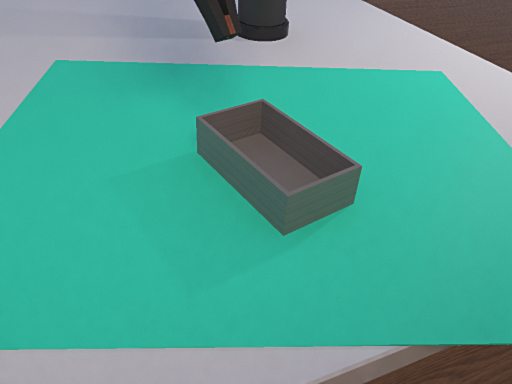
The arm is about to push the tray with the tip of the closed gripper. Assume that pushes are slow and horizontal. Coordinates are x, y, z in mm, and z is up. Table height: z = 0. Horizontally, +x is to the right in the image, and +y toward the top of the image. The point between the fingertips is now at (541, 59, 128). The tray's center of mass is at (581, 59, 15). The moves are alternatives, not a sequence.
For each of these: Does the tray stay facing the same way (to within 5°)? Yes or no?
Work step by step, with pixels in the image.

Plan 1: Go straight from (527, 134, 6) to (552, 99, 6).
Center of mass: (271, 163)
Path: (218, 128) to (240, 147)
Looking along the push, its line passes 1 mm right of the center of mass.
That leaves almost no lever to turn it.
Answer: Yes

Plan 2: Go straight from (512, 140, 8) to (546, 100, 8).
Center of mass: (271, 163)
Path: (203, 123) to (234, 144)
The line of the push goes through the center of mass.
That leaves almost no lever to turn it.
Answer: Yes
